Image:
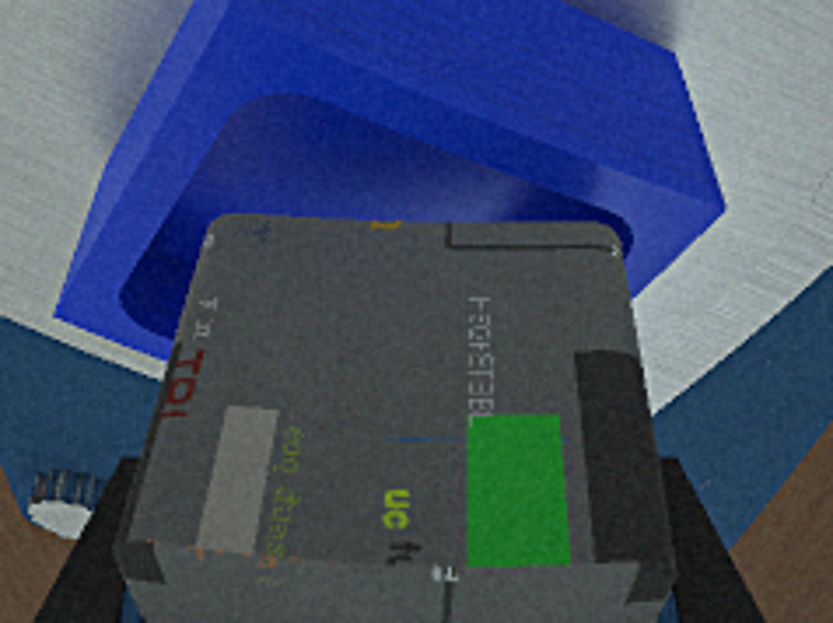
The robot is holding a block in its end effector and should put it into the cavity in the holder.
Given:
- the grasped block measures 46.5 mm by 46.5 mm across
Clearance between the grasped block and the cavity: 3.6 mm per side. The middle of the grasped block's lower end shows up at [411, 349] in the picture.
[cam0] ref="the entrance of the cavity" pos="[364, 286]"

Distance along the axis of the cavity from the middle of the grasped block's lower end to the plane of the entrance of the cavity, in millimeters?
8.9 mm
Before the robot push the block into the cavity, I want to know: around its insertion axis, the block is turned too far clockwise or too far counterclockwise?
Too far counterclockwise
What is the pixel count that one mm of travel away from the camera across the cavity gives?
4.6
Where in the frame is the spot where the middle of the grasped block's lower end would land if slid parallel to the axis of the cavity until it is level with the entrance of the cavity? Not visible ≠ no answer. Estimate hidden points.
[412, 294]
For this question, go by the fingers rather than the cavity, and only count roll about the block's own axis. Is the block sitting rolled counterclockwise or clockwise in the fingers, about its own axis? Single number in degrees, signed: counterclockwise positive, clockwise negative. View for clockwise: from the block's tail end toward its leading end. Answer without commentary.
0
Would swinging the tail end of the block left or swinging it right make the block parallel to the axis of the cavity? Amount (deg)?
right, 2 degrees
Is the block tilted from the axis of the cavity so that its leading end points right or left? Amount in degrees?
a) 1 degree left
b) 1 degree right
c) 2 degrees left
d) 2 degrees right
d
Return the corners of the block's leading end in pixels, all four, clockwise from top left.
[210, 210], [618, 221], [575, 446], [247, 435]
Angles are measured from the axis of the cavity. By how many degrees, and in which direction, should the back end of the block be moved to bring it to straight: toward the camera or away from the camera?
5°, away from the camera
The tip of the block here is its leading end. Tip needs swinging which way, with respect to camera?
Toward the camera.
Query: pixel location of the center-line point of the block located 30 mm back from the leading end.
[400, 555]
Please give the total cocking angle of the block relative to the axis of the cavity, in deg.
5 degrees
